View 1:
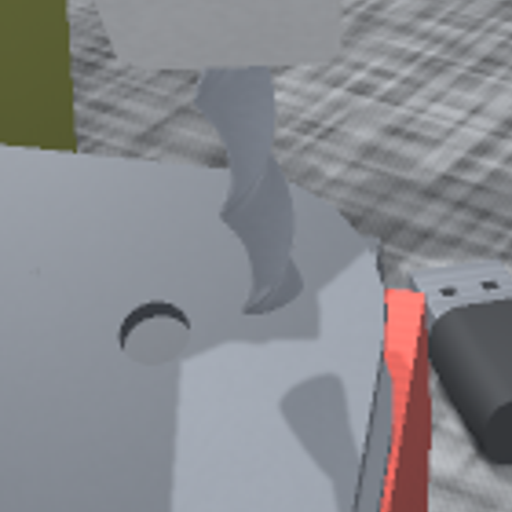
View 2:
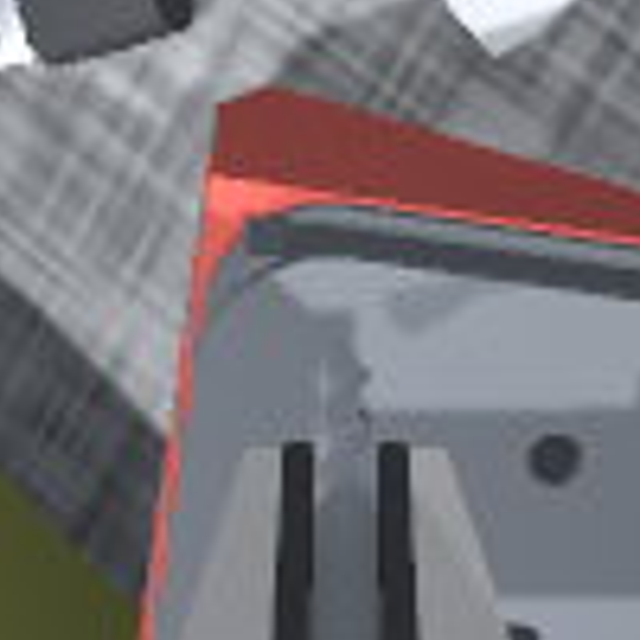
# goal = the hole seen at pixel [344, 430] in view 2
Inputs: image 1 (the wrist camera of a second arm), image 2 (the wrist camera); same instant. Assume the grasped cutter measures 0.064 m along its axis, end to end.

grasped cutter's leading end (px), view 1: (272, 296)
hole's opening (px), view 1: (154, 333)
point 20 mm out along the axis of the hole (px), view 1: (112, 199)
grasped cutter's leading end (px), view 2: (345, 358)
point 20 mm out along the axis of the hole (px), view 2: (350, 514)
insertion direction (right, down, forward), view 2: [-0.03, -0.42, 0.91]
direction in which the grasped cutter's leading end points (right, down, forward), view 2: [0.00, -0.43, 0.90]
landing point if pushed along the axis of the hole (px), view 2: (344, 338)
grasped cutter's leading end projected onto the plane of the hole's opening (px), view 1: (279, 329)
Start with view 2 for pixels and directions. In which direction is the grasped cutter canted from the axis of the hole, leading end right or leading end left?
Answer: right
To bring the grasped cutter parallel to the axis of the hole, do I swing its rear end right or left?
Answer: right
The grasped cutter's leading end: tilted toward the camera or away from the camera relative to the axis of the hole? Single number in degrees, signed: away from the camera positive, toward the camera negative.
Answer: -0.2
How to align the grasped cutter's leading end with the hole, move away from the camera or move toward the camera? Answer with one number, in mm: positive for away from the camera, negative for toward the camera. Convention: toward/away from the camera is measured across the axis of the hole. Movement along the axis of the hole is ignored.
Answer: 10
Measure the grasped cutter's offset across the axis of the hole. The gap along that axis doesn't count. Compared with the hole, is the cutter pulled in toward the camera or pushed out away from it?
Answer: Pulled in
